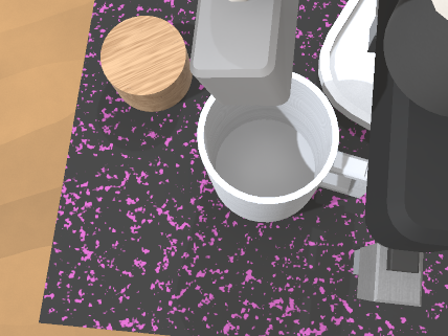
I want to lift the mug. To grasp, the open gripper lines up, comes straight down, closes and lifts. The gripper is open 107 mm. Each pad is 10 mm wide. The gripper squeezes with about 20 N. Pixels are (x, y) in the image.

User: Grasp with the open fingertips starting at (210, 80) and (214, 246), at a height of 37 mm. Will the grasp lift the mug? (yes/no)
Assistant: no
